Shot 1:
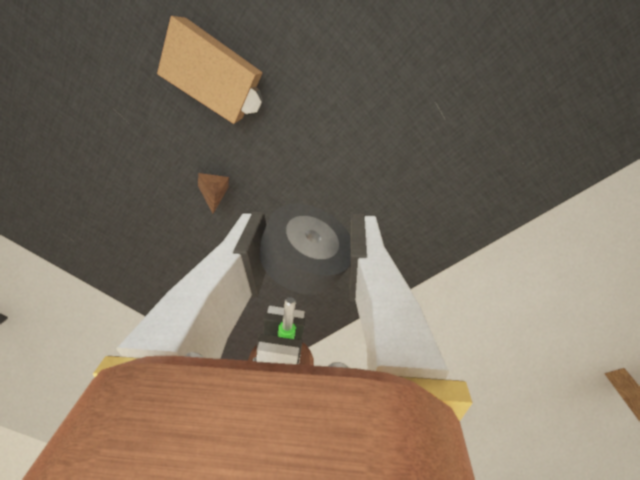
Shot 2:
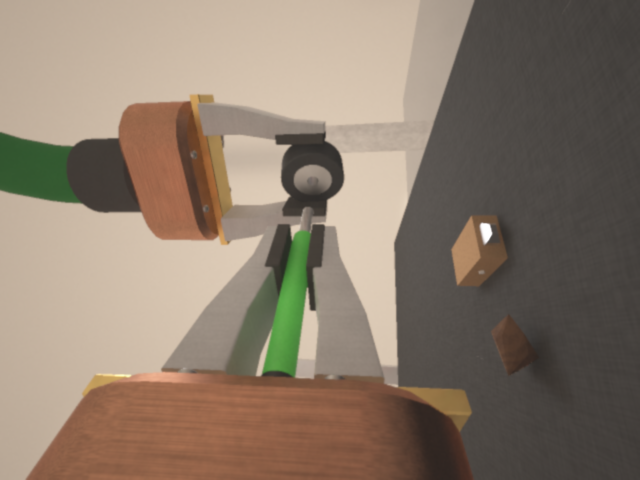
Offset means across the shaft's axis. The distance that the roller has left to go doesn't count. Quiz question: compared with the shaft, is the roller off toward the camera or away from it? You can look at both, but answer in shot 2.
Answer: Toward it
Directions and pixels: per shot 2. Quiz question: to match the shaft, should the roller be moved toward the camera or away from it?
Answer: Away from it
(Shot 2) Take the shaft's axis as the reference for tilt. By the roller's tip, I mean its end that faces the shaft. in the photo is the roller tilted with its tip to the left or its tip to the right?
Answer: right
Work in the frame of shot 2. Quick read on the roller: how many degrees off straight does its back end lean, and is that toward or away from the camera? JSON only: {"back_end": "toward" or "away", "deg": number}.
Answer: {"back_end": "toward", "deg": 14}
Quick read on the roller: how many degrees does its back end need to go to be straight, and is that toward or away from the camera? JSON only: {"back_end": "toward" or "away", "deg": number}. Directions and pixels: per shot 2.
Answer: {"back_end": "away", "deg": 14}
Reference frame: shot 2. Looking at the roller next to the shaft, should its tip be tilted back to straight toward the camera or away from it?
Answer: Its tip should be tilted back toward the camera.
